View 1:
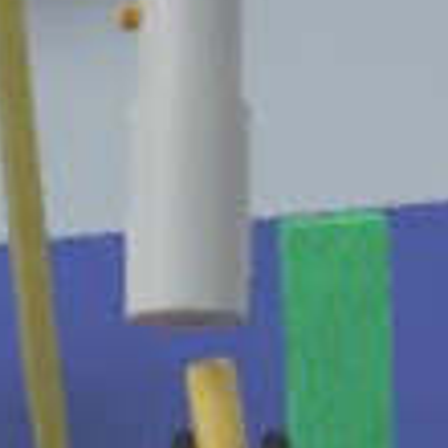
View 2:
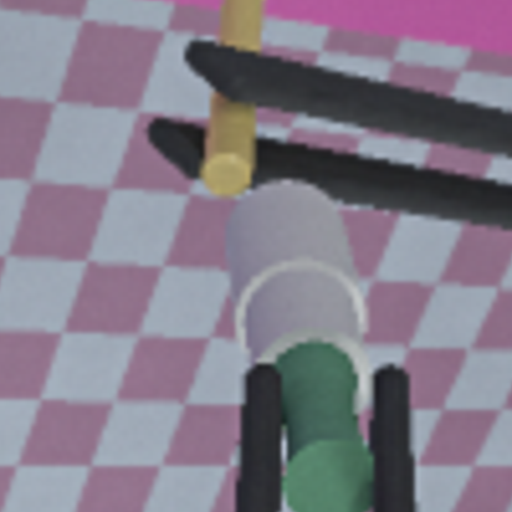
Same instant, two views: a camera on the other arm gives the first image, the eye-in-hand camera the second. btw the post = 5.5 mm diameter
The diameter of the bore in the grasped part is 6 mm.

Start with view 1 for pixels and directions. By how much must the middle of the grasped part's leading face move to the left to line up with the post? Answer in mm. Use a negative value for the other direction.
-1.7
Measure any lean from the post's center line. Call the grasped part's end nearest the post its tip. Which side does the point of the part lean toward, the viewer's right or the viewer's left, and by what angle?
The viewer's left, 9°
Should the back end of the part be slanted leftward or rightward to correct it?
It should be slanted leftward.
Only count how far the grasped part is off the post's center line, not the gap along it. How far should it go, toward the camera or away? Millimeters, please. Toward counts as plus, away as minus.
-8.2 mm
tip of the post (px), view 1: (209, 362)
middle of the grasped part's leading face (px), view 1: (187, 321)
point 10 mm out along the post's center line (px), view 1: (196, 276)
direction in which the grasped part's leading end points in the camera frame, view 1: [-0.01, 1.00, -0.06]
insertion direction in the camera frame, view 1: [0.15, 0.99, -0.08]
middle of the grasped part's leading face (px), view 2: (284, 236)
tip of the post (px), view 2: (226, 178)
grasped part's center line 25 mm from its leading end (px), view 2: (301, 326)
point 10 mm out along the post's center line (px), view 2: (222, 221)
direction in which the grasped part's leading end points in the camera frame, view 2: [-0.09, -0.45, 0.89]
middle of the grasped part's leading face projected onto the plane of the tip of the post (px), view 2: (285, 221)
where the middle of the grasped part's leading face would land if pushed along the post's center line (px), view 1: (192, 353)
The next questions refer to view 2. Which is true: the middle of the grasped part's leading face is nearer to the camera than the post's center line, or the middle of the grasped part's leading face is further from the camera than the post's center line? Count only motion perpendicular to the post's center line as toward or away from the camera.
further
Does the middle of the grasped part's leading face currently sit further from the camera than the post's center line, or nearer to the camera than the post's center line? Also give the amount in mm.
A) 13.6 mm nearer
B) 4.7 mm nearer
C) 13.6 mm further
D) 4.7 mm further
D
